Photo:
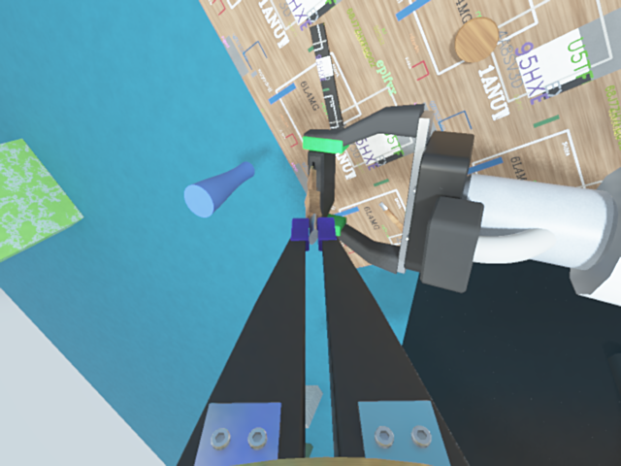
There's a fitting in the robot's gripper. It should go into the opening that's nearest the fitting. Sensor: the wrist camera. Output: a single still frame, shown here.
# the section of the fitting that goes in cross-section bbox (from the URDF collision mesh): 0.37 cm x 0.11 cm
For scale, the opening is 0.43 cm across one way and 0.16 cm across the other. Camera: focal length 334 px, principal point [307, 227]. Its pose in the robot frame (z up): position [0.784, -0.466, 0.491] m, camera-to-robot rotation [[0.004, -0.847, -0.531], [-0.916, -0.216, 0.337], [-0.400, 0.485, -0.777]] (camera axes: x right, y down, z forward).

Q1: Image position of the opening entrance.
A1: [313, 164]

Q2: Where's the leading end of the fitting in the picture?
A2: [311, 168]

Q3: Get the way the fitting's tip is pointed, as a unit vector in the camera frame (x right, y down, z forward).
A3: [0.00, -0.55, 0.83]

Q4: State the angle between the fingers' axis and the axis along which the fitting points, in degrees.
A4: 0.0°

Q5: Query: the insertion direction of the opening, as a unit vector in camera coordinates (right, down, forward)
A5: [0.29, -0.54, 0.79]

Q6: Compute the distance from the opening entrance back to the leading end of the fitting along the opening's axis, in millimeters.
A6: 2.9 mm

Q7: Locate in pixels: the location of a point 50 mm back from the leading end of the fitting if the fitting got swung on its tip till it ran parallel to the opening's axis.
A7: [285, 204]

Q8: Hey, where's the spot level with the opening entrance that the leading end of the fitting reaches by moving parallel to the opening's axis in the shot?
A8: [312, 166]

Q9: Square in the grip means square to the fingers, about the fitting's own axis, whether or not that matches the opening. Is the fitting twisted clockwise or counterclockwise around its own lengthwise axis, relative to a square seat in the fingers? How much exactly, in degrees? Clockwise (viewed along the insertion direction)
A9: Hard to tell from this view: probably between 26.0° clockwise and 19.0° counterclockwise. A closer look or another angle would help.

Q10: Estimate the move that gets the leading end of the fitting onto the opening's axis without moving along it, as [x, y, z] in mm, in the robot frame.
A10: [1.4, -0.6, 0.0]

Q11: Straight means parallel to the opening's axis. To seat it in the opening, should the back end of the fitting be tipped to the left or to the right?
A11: left

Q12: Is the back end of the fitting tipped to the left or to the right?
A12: right

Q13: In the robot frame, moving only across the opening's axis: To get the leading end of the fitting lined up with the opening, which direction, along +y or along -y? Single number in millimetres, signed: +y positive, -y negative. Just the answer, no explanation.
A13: -0.6

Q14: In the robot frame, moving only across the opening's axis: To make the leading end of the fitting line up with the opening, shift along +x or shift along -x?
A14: +x

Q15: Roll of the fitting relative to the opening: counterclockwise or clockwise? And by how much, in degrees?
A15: Hard to tell from this view: probably between 45.0° clockwise and 0.0°. I'd look again from closer, or from another side.

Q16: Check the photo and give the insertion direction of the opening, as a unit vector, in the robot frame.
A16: [0.04, 0.12, -0.99]

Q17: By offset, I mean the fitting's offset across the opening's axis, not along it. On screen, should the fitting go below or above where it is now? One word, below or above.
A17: above

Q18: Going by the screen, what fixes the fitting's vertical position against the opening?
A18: Bring it higher

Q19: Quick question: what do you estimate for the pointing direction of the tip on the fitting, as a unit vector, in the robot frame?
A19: [0.03, 0.40, -0.91]
